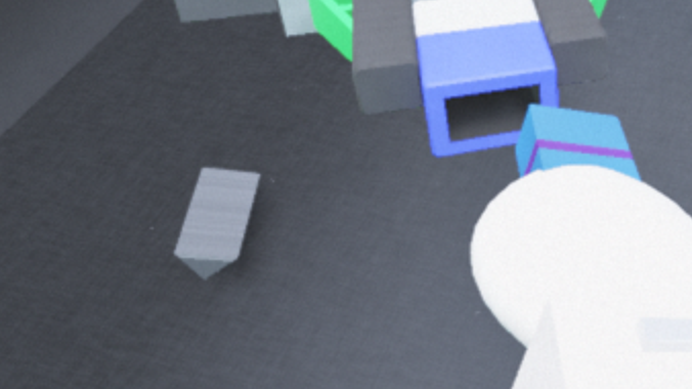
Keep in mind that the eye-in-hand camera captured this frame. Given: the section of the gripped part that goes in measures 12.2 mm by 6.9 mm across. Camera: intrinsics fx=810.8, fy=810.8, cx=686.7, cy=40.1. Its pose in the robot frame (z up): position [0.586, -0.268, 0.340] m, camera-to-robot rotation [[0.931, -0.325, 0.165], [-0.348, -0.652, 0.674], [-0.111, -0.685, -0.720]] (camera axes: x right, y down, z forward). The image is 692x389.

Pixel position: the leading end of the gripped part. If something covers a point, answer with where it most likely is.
x=566, y=130

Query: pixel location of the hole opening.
x=494, y=113

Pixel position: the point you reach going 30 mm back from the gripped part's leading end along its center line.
x=611, y=300

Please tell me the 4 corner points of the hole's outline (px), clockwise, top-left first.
x=443, y=97, x=540, y=83, x=542, y=127, x=449, y=143

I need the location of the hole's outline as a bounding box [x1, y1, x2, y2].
[443, 83, 542, 143]

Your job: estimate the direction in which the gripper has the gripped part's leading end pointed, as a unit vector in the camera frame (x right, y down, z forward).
[-0.28, -0.50, 0.82]

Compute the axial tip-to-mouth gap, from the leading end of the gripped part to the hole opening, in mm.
10.1 mm

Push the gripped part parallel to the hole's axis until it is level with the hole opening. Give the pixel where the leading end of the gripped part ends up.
x=551, y=87

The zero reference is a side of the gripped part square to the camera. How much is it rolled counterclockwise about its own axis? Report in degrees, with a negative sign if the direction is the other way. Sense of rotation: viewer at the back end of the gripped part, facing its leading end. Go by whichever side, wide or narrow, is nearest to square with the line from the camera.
-29

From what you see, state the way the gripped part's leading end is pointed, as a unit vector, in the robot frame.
[0.04, 0.98, -0.22]

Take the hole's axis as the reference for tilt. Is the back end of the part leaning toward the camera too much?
Yes

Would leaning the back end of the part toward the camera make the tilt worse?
Yes

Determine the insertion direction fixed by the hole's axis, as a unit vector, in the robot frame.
[0.00, 0.99, -0.16]

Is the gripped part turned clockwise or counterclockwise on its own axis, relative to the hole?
Clockwise

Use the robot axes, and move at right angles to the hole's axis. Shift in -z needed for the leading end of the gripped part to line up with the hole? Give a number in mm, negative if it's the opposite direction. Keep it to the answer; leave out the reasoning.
1.0

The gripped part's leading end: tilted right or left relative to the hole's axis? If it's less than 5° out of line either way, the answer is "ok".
ok

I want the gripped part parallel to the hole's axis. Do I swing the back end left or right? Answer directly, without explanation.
Right

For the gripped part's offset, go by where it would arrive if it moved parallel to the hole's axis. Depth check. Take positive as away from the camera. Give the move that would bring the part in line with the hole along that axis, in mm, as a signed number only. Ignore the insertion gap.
+1.7

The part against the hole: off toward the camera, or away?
toward the camera

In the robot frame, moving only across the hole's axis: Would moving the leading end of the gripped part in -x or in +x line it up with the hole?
-x

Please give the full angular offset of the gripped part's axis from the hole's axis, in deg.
4°
